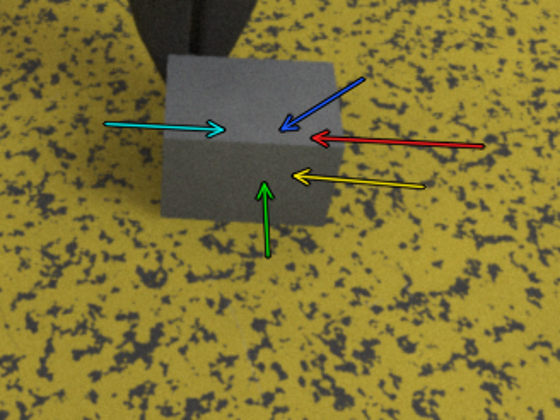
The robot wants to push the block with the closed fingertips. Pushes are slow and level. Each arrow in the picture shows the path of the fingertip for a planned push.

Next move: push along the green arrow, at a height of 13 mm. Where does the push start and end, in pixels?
From (268, 256) to (264, 184)

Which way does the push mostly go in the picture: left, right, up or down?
up

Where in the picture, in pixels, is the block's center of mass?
(245, 140)

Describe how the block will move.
It slides, and turns counterclockwise by about 15° (seen from above).
